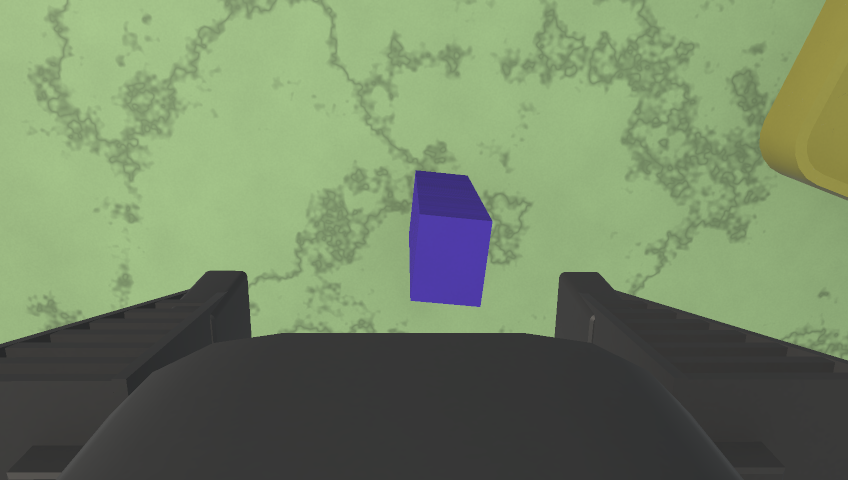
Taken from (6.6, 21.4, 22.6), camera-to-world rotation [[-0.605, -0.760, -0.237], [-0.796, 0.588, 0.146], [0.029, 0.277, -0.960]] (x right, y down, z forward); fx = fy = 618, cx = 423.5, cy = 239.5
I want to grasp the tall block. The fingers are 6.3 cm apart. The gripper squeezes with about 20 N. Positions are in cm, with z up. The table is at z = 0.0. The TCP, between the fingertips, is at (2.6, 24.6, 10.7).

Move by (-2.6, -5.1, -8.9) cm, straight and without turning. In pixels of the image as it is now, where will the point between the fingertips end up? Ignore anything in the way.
(568, 184)

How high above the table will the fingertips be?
1.8 cm

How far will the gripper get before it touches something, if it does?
About 6.6 cm

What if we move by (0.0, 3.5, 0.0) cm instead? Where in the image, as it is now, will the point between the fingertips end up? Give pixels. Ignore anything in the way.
(275, 409)
